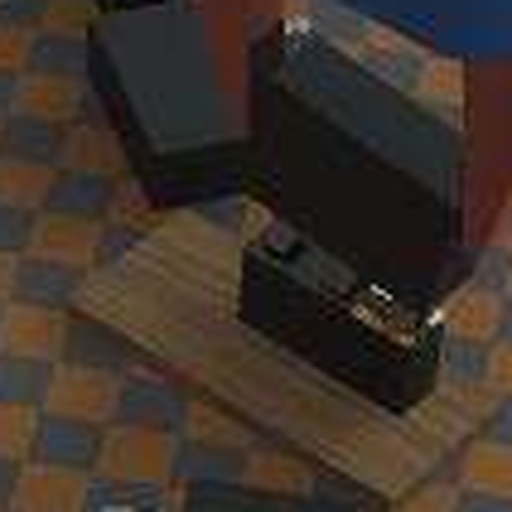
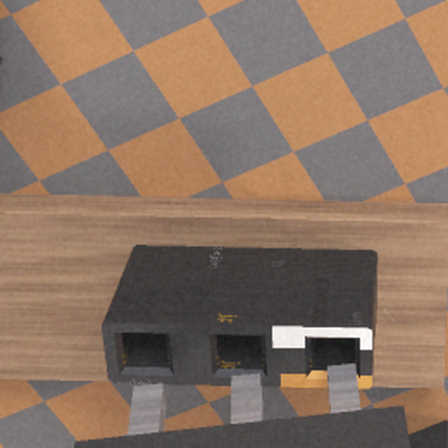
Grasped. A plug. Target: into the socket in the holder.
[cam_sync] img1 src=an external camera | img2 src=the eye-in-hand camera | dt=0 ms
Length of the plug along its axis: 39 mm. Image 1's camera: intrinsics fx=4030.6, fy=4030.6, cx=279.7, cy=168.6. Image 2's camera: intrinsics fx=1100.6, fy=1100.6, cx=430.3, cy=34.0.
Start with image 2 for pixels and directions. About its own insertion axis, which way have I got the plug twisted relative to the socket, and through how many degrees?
Counterclockwise, through 2 degrees.
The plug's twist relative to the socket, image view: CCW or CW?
CCW
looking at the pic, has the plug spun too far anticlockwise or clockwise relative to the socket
anticlockwise
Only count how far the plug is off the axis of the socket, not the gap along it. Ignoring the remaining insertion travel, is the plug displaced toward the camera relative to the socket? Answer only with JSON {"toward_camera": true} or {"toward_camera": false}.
{"toward_camera": false}
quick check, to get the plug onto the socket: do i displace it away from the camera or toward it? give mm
toward the camera, 2.4 mm
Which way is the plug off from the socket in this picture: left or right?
right
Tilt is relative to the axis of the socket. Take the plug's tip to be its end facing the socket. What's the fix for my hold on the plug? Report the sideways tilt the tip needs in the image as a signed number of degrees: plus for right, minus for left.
8°
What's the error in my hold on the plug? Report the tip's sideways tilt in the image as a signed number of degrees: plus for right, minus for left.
-8°
